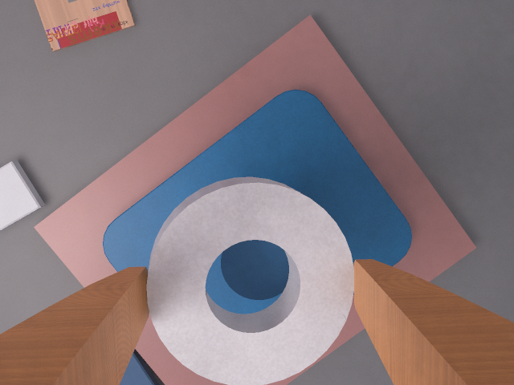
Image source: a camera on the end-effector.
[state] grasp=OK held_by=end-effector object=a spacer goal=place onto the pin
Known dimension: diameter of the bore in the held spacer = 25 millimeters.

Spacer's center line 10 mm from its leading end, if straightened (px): (246, 282)
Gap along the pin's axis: 13.2 mm
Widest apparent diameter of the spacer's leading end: 192 px
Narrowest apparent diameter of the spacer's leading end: 182 px
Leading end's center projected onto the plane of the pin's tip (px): (245, 260)
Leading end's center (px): (246, 271)
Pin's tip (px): (259, 263)
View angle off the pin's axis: 15 degrees
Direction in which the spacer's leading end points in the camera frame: [-0.15, -0.13, 0.98]
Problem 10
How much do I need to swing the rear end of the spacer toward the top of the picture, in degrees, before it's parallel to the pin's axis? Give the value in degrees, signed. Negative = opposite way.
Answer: 0
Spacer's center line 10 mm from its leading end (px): (251, 281)
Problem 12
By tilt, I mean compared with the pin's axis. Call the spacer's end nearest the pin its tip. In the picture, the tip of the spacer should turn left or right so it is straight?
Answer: right
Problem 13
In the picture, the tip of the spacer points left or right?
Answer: left
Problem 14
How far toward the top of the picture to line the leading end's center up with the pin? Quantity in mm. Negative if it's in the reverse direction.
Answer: -1.0
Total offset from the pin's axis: 4.2 mm
